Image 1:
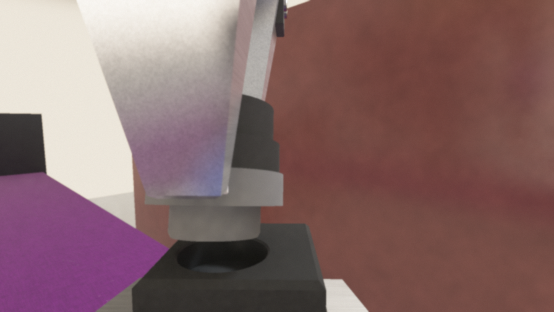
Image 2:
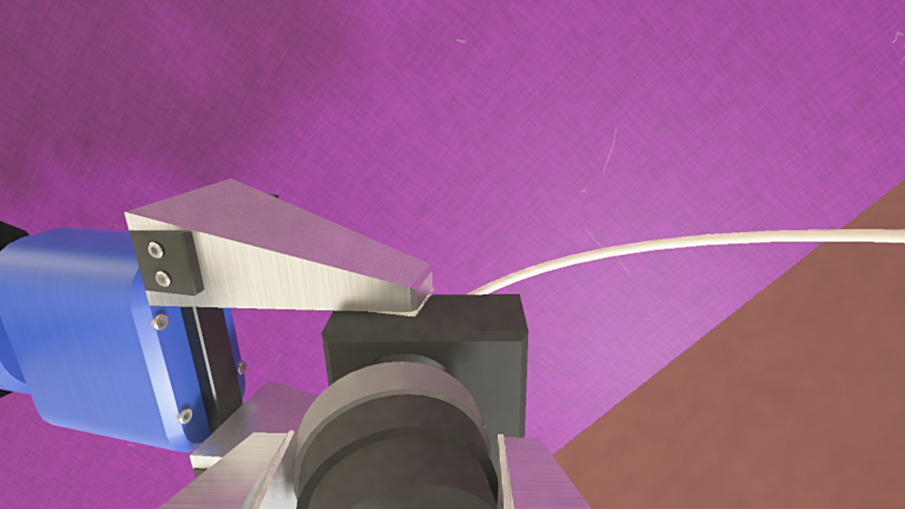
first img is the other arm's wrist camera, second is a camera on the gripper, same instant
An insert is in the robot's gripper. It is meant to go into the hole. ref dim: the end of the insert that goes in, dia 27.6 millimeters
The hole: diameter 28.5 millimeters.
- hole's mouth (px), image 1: (223, 250)
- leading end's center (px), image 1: (215, 235)
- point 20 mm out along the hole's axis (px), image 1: (222, 189)
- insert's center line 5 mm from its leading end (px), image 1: (215, 219)
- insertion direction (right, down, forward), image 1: [0.00, 1.00, 0.09]
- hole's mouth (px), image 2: (406, 402)
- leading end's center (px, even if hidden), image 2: (388, 413)
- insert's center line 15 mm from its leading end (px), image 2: (394, 458)
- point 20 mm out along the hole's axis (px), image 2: (396, 461)
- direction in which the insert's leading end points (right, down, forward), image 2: [-0.21, -0.35, 0.91]
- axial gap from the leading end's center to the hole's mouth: 6.3 mm
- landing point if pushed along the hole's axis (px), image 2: (391, 397)
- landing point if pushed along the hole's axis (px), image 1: (215, 255)

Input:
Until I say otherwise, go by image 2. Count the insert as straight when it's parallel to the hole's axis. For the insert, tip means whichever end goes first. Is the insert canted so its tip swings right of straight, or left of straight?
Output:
Left

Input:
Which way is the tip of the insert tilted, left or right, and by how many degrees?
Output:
Left, 13 degrees

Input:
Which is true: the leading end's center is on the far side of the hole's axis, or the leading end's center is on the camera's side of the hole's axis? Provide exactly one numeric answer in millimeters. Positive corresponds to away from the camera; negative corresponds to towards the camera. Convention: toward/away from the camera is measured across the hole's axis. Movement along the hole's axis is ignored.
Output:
-0.8

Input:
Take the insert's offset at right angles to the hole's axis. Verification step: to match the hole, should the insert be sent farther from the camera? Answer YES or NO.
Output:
YES

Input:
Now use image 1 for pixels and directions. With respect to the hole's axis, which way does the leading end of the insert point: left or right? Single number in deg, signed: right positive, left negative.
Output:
-3

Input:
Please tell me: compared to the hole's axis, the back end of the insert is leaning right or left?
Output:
right
